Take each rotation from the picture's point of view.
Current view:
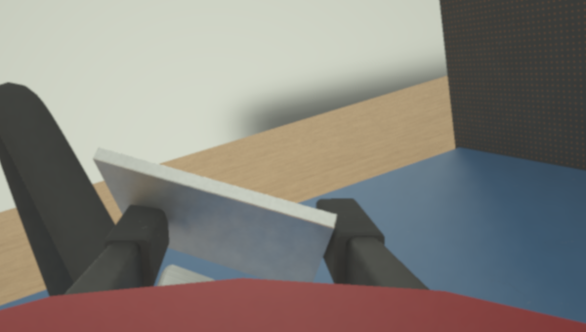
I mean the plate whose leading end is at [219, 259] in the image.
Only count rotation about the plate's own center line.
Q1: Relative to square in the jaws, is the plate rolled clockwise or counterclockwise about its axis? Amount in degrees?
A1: 19.5° clockwise

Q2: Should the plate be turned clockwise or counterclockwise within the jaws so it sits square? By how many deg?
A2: 19.5° counterclockwise
